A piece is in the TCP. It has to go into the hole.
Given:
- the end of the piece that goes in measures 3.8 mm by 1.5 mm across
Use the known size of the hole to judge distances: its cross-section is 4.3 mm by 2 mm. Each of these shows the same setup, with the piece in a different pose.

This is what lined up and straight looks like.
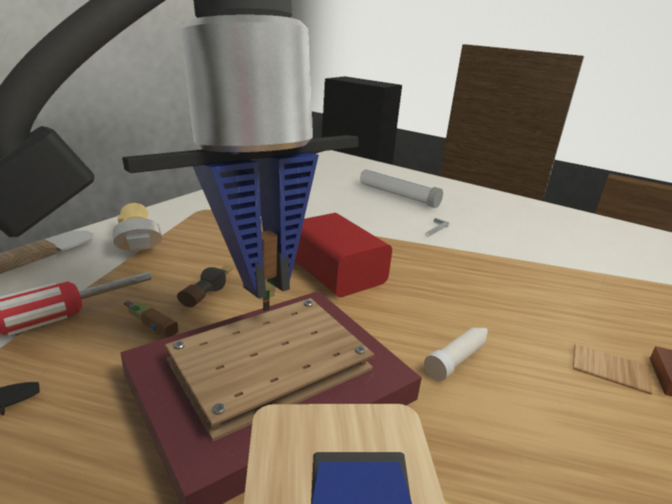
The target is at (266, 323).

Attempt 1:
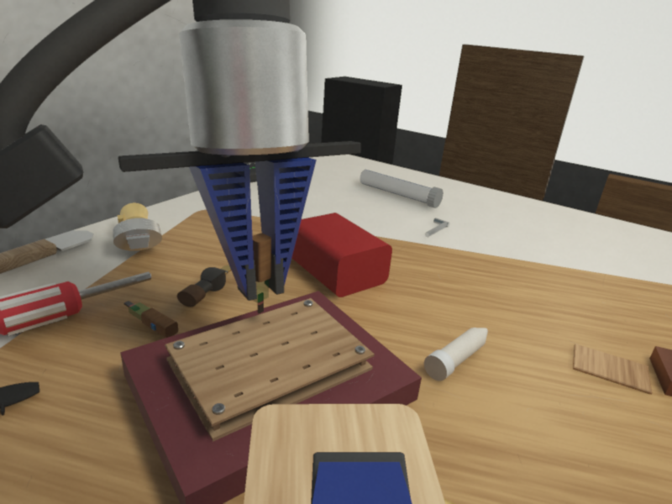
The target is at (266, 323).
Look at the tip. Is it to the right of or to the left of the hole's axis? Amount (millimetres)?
3.1 mm left

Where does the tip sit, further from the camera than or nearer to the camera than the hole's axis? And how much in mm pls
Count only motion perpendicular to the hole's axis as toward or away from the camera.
0.9 mm further

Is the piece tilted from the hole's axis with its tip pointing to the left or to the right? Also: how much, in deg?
0 degrees
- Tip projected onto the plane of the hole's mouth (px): (260, 322)

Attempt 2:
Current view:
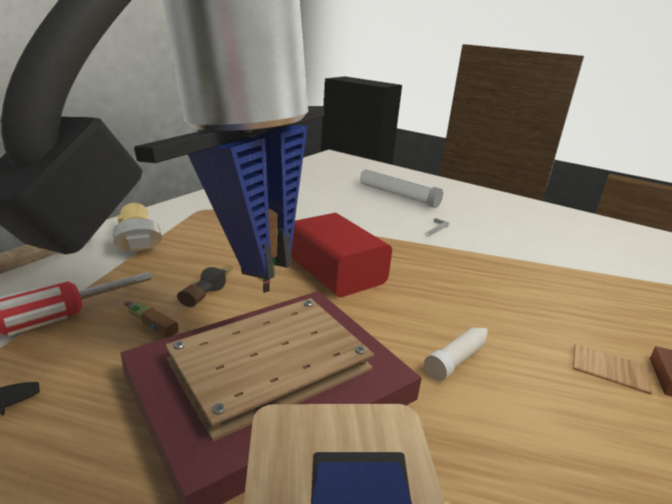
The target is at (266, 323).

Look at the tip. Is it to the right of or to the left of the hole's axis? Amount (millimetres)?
0.0 mm

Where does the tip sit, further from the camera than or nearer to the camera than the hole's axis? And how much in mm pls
0.0 mm

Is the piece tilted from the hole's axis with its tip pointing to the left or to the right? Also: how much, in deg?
0 degrees
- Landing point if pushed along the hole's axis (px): (266, 322)

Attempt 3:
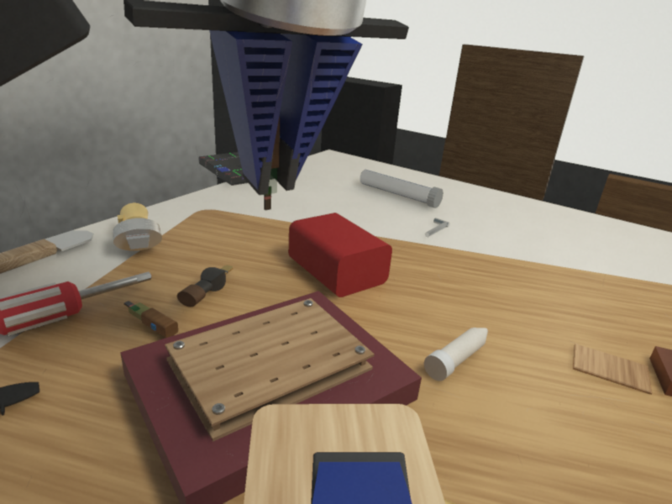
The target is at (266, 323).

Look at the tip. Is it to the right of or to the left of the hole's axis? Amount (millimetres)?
0.6 mm right

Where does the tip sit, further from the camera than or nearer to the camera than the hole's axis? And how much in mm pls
2.1 mm further

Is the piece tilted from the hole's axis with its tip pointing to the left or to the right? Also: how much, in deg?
0 degrees
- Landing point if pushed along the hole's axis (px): (267, 320)

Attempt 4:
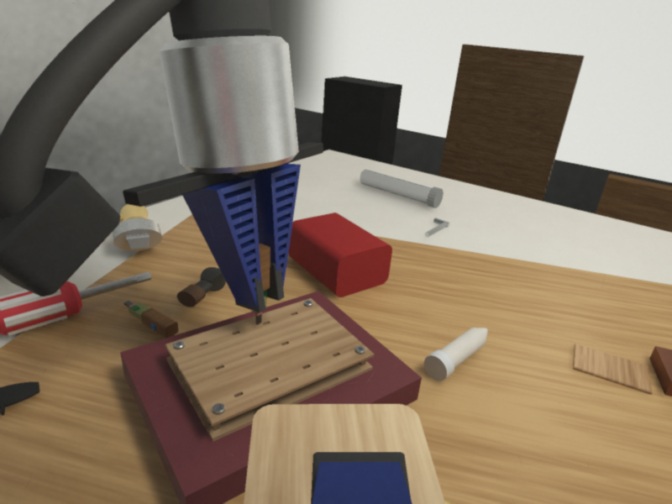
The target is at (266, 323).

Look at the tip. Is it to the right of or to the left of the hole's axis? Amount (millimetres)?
4.2 mm left

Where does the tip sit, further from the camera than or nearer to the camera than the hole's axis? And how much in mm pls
1.8 mm nearer

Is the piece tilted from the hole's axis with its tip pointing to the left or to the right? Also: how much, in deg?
1 degree left
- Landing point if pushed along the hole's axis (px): (258, 325)

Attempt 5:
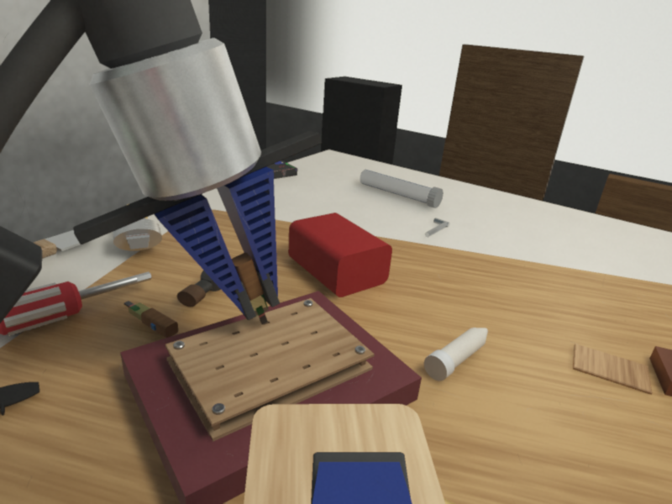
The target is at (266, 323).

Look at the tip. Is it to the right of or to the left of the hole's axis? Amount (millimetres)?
0.9 mm left

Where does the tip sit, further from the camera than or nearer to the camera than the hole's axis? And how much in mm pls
0.6 mm nearer

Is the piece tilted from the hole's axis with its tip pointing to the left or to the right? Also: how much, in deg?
15 degrees right
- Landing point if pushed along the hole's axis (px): (264, 323)

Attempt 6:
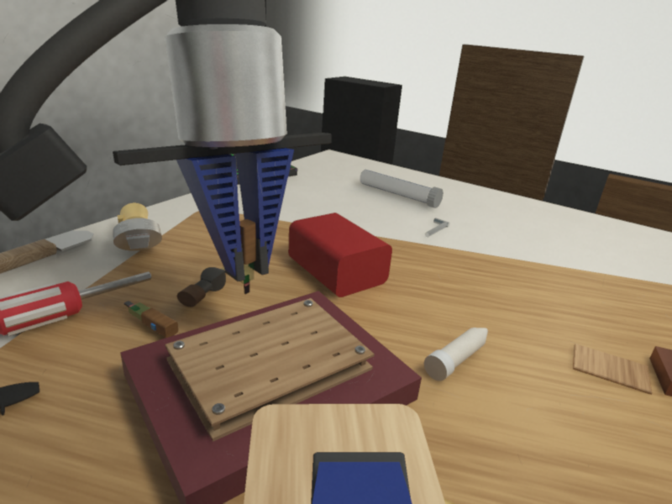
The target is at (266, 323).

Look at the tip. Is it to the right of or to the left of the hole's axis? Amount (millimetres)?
11.0 mm left

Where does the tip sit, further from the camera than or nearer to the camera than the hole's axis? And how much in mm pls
26.0 mm further

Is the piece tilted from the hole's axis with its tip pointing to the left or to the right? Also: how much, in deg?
0 degrees
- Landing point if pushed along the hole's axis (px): (247, 298)

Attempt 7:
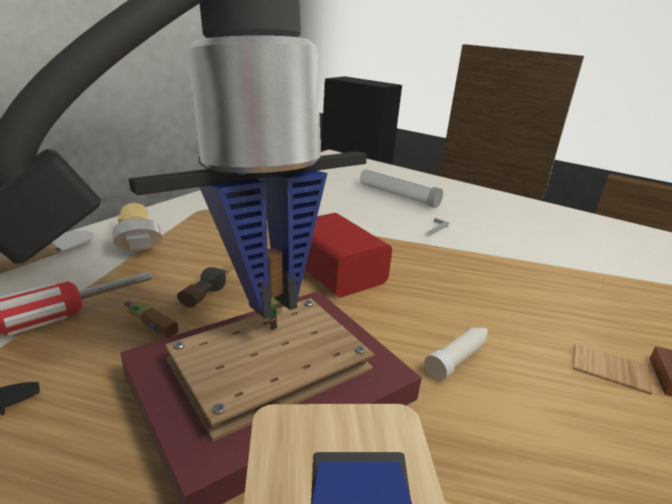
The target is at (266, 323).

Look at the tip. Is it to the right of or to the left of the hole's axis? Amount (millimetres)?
4.2 mm right

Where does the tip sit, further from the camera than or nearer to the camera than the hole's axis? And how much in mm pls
8.2 mm nearer

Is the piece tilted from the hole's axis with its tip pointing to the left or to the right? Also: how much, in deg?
2 degrees right
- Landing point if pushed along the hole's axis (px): (273, 331)
